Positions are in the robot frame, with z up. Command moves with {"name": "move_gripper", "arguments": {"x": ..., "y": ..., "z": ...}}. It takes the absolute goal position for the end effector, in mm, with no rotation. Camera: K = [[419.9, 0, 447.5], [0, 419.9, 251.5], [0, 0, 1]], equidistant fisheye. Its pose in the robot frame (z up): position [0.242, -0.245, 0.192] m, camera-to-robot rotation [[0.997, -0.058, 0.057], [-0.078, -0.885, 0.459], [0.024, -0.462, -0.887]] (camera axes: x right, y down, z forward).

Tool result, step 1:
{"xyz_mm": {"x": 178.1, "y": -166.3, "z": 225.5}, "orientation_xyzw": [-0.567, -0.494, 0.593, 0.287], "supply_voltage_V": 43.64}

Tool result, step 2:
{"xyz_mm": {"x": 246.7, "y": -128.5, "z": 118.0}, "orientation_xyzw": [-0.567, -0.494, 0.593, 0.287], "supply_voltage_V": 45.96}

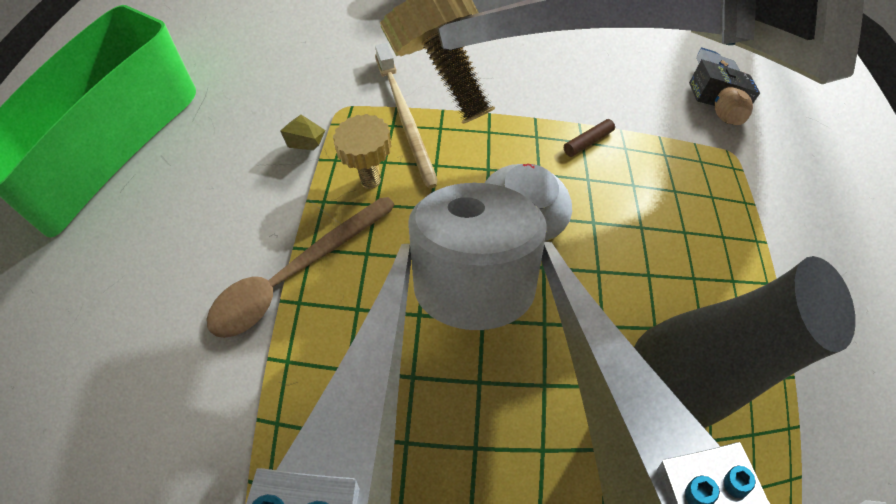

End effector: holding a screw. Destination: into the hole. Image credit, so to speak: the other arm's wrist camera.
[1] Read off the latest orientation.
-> [-0.567, -0.494, 0.593, 0.287]
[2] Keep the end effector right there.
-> {"name": "move_gripper", "arguments": {"x": 246.7, "y": -128.5, "z": 118.0}}
